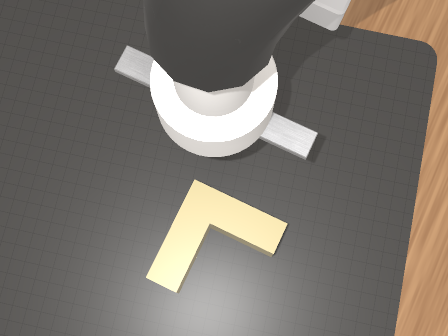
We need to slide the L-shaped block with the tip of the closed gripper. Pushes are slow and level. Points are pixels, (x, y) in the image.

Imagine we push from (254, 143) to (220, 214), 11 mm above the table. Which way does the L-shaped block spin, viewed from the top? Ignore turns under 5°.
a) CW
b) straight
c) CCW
b
